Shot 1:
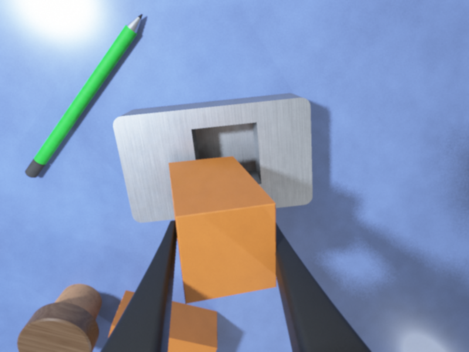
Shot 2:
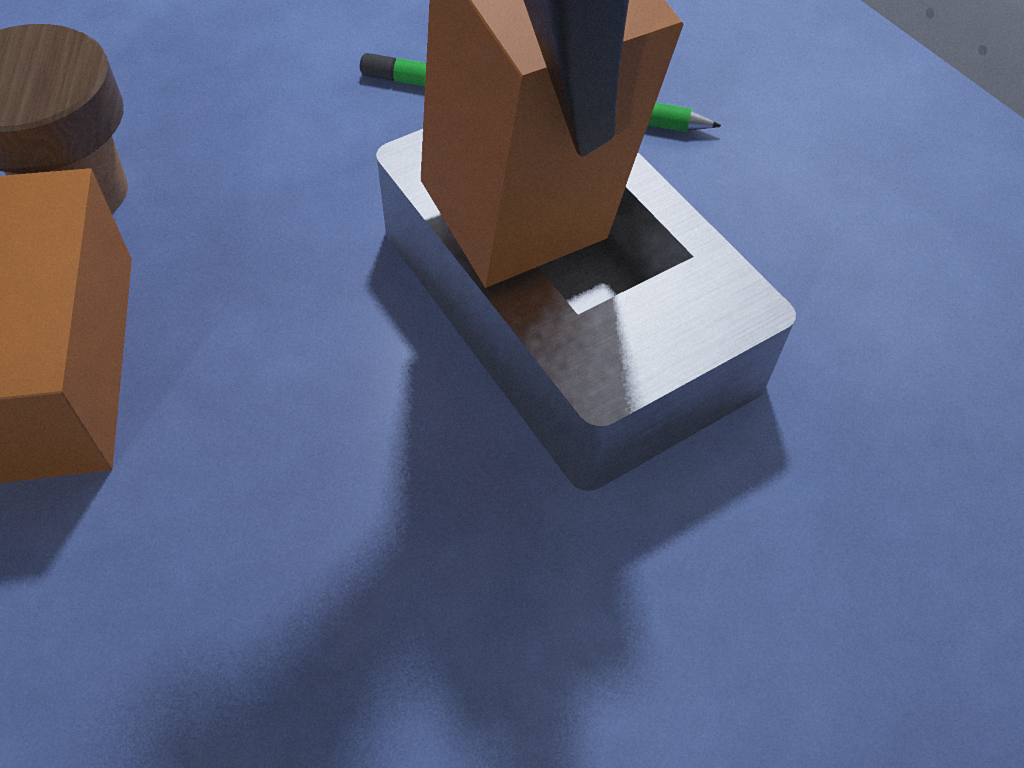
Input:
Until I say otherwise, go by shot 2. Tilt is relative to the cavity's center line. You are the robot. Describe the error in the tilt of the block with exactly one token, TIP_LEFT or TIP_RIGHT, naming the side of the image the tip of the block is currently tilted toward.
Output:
TIP_LEFT
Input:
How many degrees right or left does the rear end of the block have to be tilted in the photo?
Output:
6° left.
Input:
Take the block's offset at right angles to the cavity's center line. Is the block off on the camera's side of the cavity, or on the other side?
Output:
the other side
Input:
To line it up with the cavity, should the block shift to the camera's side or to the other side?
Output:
the camera's side
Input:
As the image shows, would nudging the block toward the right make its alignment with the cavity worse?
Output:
No
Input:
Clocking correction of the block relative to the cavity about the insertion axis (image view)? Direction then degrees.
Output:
CCW 3 deg
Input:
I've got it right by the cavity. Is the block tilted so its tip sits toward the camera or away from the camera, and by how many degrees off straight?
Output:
Tip away from the camera, 8°
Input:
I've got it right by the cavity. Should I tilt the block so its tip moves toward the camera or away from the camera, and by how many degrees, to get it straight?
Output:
Tip toward the camera, 8°
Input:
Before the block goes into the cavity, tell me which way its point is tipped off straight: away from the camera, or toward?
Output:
Away
